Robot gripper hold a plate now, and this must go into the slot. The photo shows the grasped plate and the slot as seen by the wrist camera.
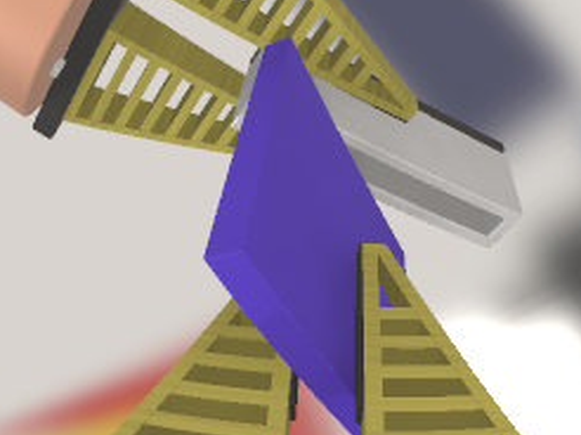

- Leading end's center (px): (340, 161)
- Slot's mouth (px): (385, 179)
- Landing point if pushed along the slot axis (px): (341, 155)
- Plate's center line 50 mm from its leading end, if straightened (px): (332, 349)
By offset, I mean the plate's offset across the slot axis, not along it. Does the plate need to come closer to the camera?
No.
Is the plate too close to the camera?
Yes.
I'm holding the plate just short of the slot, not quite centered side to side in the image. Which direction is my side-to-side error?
Leftward.
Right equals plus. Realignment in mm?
9.7 mm
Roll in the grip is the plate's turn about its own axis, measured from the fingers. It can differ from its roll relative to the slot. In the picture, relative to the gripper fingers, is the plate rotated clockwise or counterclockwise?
It's rotated counterclockwise.
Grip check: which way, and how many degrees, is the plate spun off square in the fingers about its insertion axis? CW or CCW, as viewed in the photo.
CCW 25°
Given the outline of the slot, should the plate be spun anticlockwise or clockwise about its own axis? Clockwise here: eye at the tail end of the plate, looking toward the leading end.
Anticlockwise
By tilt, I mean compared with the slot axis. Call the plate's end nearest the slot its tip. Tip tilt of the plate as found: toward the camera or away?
As found, the tip is tilted 2° away from the camera.
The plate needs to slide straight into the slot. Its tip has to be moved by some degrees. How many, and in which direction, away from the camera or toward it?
2 degrees, toward the camera.
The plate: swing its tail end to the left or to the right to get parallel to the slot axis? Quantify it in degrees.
0 degrees
